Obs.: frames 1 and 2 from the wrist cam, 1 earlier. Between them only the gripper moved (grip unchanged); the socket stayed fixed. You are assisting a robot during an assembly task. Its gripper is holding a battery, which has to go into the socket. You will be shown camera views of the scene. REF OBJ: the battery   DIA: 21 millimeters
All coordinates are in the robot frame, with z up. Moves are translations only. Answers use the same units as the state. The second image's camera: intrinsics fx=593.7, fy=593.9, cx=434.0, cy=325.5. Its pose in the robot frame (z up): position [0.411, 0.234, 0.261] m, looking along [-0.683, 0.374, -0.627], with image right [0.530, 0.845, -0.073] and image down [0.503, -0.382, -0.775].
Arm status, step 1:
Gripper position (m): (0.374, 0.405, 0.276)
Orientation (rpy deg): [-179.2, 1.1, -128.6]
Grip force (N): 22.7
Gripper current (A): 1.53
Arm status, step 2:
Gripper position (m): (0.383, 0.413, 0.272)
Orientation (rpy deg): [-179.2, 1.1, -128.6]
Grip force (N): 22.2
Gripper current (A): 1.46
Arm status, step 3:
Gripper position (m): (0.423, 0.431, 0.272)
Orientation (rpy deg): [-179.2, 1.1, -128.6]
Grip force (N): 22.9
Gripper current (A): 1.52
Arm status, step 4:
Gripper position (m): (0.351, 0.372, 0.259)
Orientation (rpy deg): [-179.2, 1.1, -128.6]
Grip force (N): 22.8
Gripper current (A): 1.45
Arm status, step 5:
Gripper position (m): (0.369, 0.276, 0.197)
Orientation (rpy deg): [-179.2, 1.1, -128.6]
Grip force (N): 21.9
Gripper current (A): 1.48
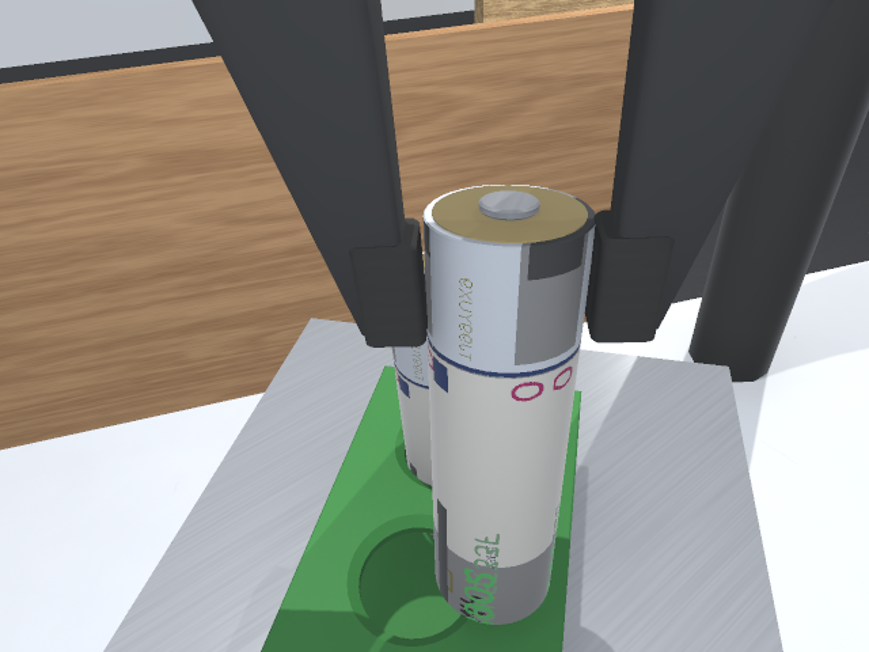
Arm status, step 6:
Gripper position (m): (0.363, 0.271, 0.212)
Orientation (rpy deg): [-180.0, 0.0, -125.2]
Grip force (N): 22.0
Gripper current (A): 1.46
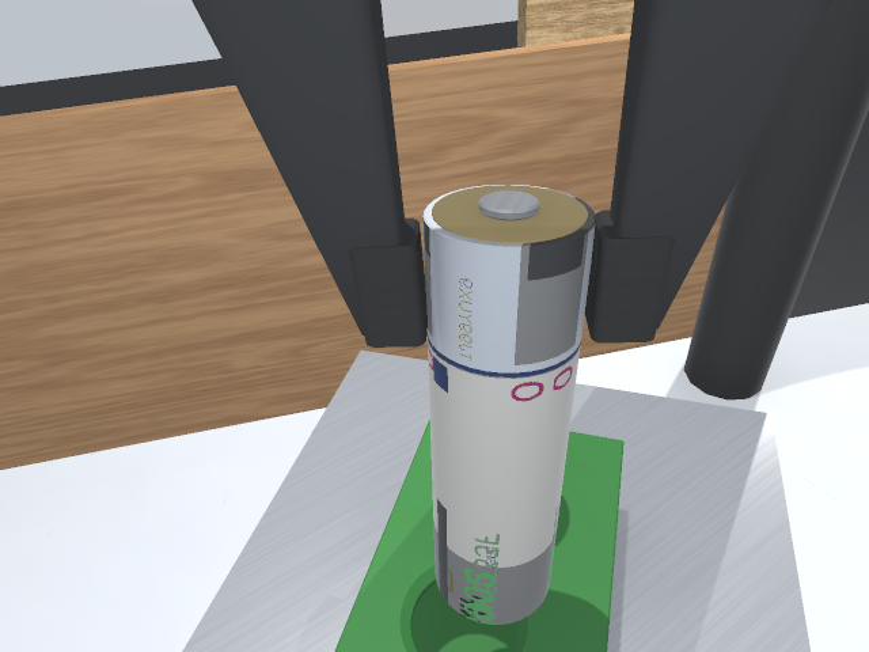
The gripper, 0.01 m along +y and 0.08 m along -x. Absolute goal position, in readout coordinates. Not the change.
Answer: (0.283, 0.281, 0.212)
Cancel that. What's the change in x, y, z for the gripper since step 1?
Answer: (-0.011, -0.134, -0.064)
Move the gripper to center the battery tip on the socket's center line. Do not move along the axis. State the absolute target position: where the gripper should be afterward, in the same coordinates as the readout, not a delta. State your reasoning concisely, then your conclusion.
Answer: Now at (0.363, 0.271, 0.212)
Move by (-0.003, -0.005, 0.000)
x: 0.363 - 0.003 = 0.360
y: 0.271 - 0.005 = 0.266
z: 0.212 + 0.000 = 0.212
=> (0.360, 0.266, 0.212)
